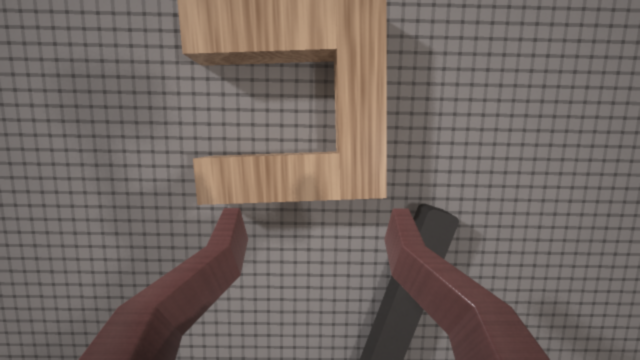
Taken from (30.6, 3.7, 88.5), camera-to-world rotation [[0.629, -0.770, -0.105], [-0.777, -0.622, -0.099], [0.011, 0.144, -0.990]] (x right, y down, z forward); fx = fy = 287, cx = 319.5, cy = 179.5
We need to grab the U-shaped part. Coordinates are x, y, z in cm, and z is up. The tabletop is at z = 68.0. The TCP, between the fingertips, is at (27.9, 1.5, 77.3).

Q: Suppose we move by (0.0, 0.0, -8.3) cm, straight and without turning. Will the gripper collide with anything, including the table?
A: Yes.

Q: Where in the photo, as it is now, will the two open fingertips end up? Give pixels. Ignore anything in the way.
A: (274, 188) and (358, 189)

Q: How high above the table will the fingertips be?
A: 1.0 cm

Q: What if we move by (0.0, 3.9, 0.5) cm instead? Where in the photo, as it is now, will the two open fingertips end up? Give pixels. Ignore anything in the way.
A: (156, 165) and (312, 165)

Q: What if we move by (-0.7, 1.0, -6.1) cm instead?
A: (249, 194) and (344, 194)

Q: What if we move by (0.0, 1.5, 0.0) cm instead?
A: (213, 201) and (359, 202)

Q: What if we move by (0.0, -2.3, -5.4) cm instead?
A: (297, 220) and (394, 221)

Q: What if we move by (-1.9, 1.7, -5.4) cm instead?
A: (224, 205) and (322, 205)

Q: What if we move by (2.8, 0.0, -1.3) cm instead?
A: (290, 166) and (423, 167)

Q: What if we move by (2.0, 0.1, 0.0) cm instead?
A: (272, 185) and (418, 185)

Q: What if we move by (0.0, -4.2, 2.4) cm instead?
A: (326, 321) and (498, 320)
